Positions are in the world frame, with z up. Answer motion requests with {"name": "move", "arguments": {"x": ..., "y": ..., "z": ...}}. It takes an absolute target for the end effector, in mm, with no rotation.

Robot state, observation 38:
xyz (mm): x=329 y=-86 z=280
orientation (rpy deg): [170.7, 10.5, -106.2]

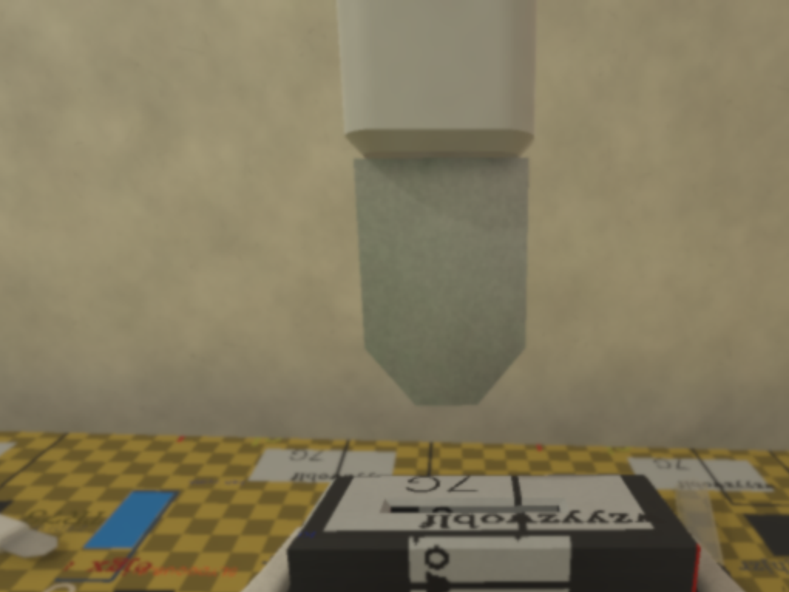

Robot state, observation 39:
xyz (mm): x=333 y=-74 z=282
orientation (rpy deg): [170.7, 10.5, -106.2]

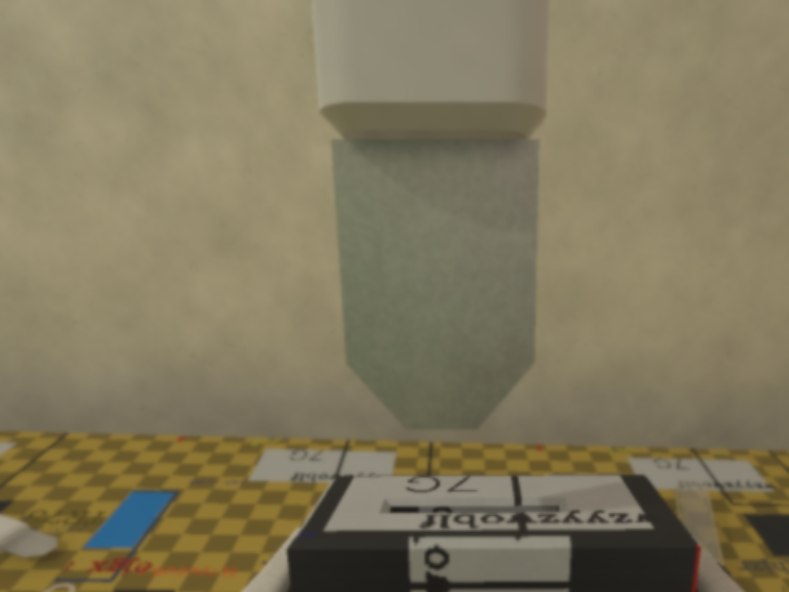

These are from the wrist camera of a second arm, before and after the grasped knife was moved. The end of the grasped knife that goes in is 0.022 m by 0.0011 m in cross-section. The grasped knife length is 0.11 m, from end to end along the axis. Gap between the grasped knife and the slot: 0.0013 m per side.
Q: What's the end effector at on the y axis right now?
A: -74 mm
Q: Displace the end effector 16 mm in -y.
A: {"name": "move", "arguments": {"x": 333, "y": -90, "z": 282}}
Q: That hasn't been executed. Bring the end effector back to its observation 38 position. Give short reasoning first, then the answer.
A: Now at x=333 y=-74 z=282
Move by x=-4 y=-12 z=-2
x: 333 - 4 = 329
y: -74 - 12 = -86
z: 282 - 2 = 280
So: {"name": "move", "arguments": {"x": 329, "y": -86, "z": 280}}
